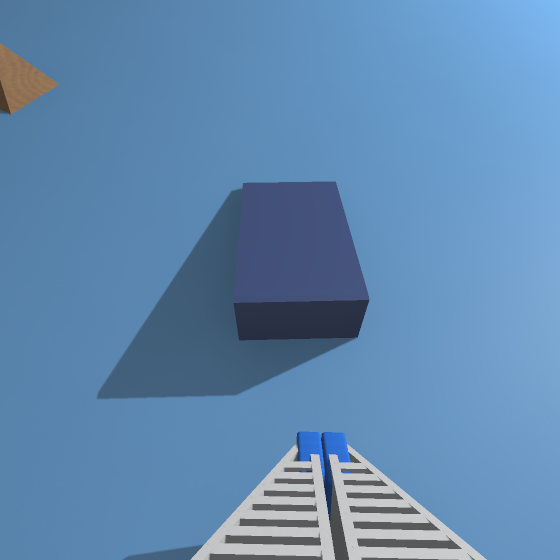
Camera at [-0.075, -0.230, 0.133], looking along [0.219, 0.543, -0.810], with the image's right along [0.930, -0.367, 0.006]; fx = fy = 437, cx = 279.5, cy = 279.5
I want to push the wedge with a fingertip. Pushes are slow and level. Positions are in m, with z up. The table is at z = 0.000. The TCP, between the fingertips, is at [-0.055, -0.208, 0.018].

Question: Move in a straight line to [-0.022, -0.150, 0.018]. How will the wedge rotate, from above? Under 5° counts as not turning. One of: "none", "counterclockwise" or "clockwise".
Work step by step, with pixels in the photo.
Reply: The push goes from [319, 459] to [338, 255].
In the photo, it goes mostly up.
The center of mass is at [295, 260]. Projected to the push's height, it's at [296, 242].
The push's line passes right of the center of mass.
Pushing up, right of the center of mass, turns it counterclockwise.
Answer: counterclockwise

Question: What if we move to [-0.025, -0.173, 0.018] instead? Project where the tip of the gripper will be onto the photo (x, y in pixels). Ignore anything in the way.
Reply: [361, 310]
